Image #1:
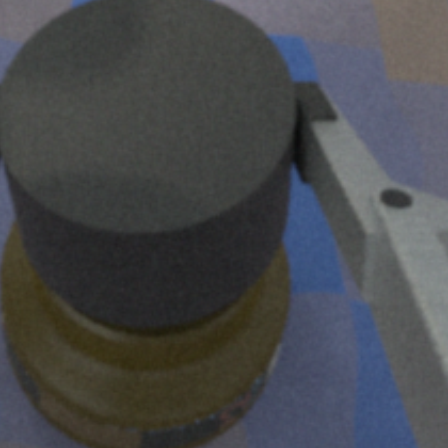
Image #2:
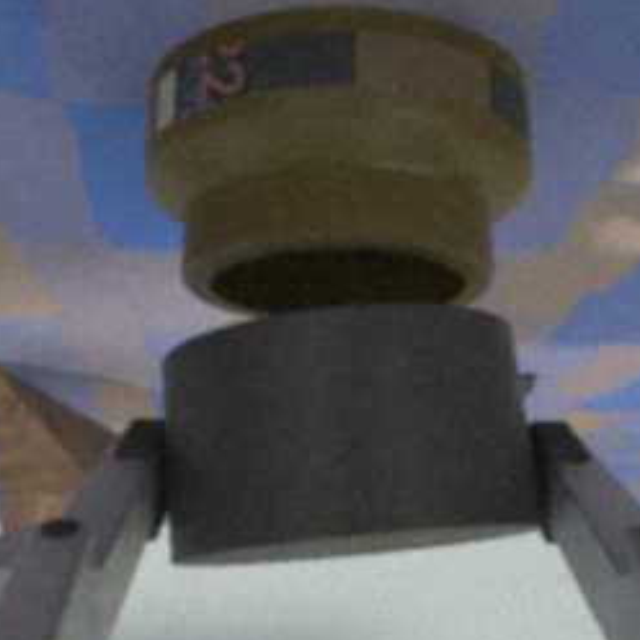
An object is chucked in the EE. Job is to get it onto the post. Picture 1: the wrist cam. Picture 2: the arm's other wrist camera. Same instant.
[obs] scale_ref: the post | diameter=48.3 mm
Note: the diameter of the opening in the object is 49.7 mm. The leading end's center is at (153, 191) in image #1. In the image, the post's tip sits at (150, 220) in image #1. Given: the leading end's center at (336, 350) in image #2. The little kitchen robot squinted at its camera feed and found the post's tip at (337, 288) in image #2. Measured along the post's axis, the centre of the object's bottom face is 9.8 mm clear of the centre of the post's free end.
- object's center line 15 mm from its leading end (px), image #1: (149, 143)
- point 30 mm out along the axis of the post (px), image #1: (158, 124)
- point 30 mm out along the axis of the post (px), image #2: (337, 487)
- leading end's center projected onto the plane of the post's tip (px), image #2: (336, 288)
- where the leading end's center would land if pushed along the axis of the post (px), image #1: (150, 221)
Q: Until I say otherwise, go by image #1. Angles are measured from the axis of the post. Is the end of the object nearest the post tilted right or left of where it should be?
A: right
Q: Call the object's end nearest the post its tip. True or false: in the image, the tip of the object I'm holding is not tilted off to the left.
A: True
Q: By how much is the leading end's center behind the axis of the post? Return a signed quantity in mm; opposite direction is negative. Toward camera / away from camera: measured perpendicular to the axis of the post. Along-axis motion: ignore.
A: -0.1
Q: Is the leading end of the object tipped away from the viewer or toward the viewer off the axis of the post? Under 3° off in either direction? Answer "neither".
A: neither
